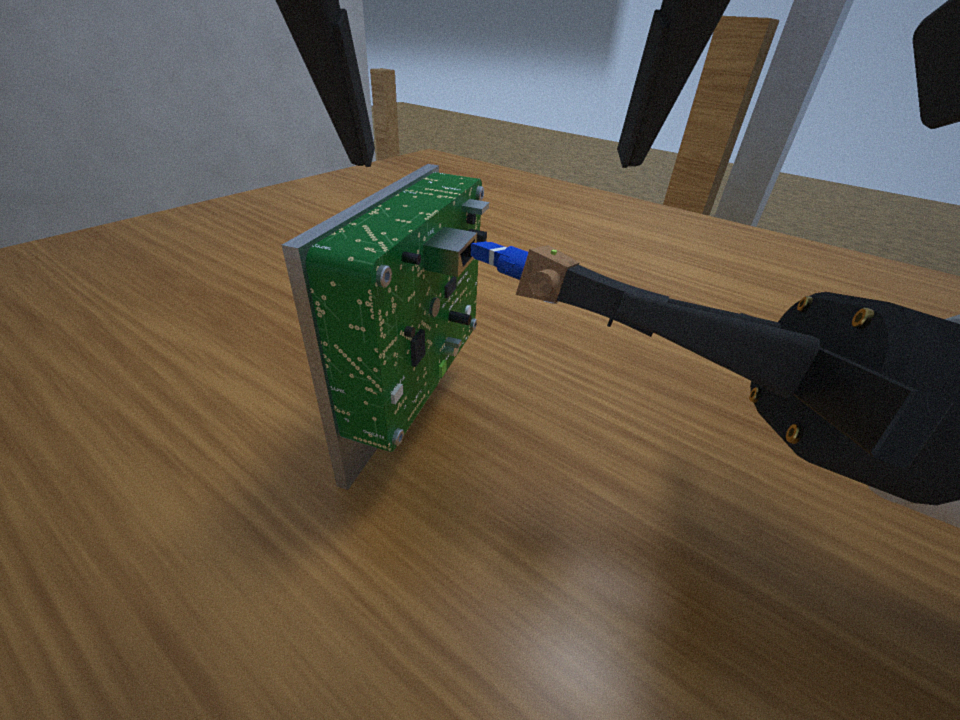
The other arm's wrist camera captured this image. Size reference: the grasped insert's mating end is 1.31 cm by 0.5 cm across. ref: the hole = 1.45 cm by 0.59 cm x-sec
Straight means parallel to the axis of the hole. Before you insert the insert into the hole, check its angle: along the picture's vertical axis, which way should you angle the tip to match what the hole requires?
Down
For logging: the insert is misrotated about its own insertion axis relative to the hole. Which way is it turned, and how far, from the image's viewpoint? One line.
clockwise 16 degrees
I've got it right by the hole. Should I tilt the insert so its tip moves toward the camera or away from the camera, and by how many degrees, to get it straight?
Tip toward the camera, 7°
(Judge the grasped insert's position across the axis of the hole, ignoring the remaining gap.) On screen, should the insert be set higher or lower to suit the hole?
lower
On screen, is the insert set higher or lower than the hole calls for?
higher
